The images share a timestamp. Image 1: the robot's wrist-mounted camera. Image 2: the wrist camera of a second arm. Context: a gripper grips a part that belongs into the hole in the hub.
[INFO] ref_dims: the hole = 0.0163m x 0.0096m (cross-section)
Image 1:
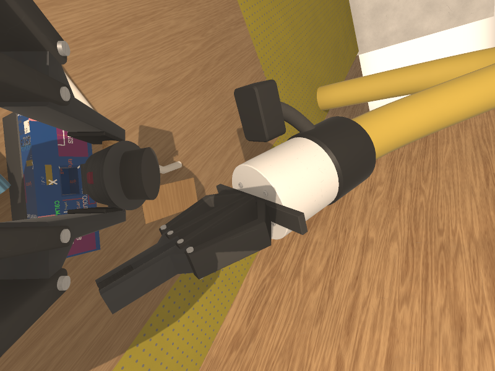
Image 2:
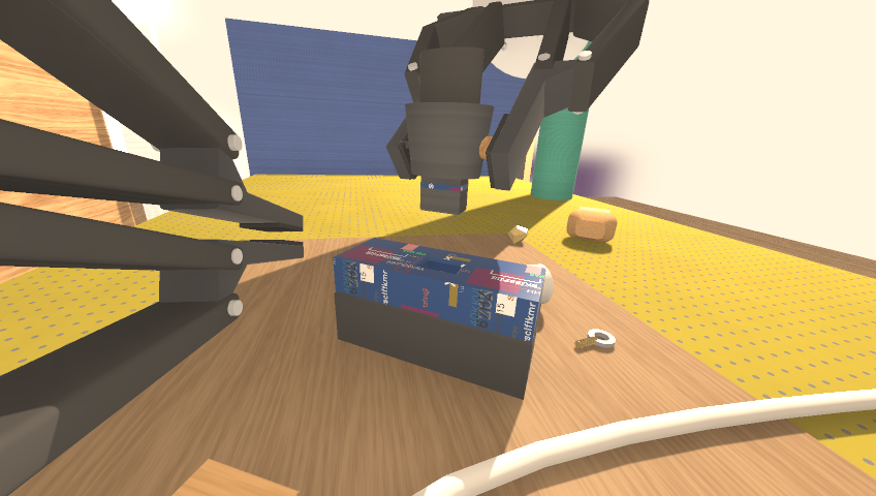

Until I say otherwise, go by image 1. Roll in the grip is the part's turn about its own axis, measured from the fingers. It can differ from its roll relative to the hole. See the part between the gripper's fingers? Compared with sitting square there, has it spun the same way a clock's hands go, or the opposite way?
It has spun the opposite way to a clock's hands, by 4°.

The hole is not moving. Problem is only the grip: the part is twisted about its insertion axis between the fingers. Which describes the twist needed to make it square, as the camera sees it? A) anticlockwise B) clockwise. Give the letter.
B

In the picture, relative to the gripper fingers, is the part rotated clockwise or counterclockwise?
It's rotated counterclockwise.
